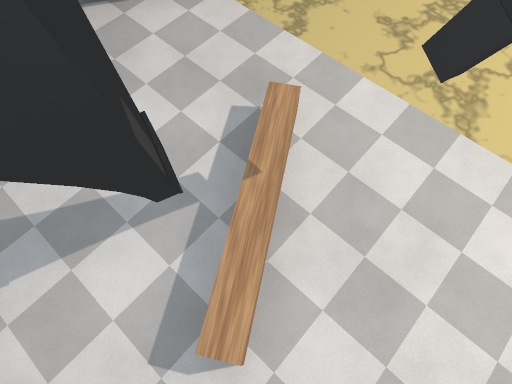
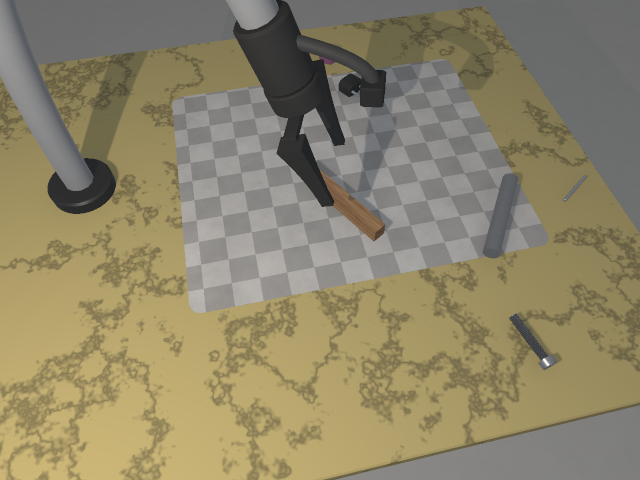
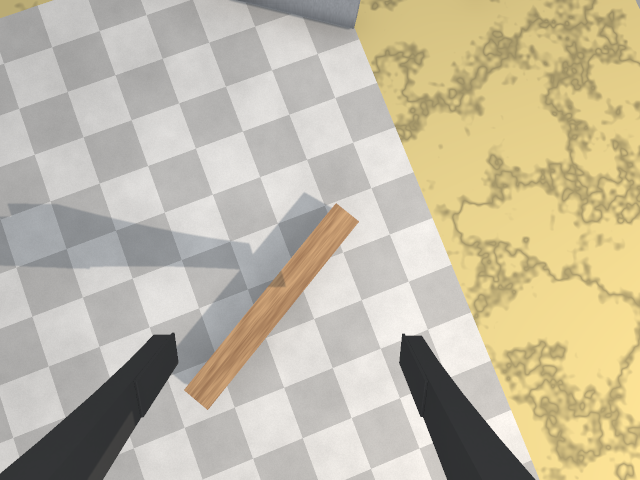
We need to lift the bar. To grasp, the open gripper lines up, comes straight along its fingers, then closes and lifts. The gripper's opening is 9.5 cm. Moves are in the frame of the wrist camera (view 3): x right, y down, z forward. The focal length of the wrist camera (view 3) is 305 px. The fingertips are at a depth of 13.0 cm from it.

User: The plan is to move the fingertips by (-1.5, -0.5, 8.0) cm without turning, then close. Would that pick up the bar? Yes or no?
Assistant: Yes
